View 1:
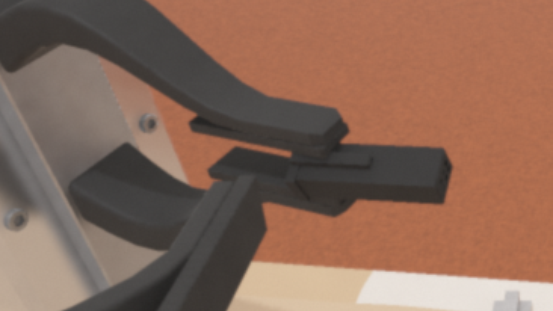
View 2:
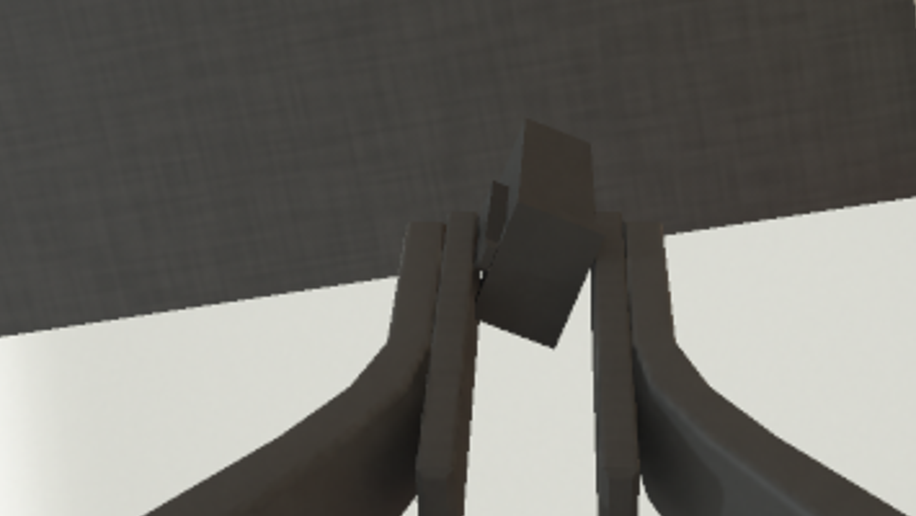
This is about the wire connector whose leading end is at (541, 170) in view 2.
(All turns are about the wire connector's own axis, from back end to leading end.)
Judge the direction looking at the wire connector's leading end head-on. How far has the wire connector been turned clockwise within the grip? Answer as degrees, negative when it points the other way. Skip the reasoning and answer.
-22
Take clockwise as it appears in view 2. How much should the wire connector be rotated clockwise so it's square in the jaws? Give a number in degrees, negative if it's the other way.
-22
